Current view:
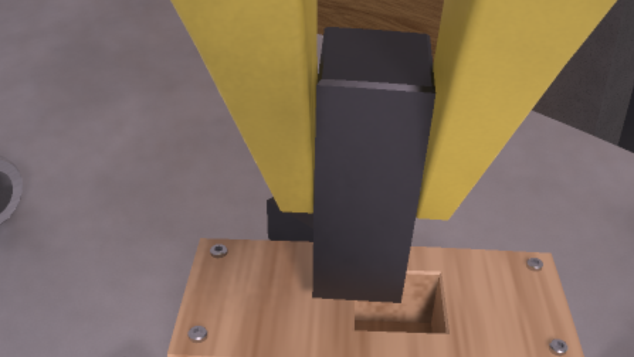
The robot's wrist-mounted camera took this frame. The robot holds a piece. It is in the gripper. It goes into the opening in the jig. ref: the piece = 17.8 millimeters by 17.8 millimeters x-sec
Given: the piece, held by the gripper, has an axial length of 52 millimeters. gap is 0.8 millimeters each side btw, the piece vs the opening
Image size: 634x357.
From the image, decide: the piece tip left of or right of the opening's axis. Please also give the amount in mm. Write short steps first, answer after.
Tip at (357, 269), opening at (399, 299)
Gap along the axis ≈ 8.4 mm
Pushed straight in, it lands at (355, 299)
Its miss has a component of 43.0 px left
Scale that way ≈ 4.61 px/mm
Offset = 43.0 / 4.61 = 9.3 mm
Answer: 9.3 mm left

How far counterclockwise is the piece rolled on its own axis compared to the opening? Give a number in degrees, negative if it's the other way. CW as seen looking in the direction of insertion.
-1

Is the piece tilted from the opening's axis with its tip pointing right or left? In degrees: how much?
1° left

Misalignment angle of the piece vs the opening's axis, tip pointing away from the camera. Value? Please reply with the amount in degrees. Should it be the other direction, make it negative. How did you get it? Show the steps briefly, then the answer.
Tip at (357, 269)
50 mm back along its center line: (376, 62)
If it were straight, that would be at (372, 40)
The difference has a component of 17.8 px towards the camera
At about 2.18 px/mm, that's 17.8 / 2.18 = 8.2 mm
Its top leans asin(8.2 / 50) = 9° that way, so its tip points away from the camera
Answer: 9

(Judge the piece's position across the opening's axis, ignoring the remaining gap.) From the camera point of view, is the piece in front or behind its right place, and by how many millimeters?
In front, 1.3 mm

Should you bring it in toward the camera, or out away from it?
Out away from it

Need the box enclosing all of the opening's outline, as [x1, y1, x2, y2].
[354, 269, 446, 332]

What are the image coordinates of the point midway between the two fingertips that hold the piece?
(365, 193)

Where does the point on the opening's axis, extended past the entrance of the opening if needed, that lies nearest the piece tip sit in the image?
(402, 269)

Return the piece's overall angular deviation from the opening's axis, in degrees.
10
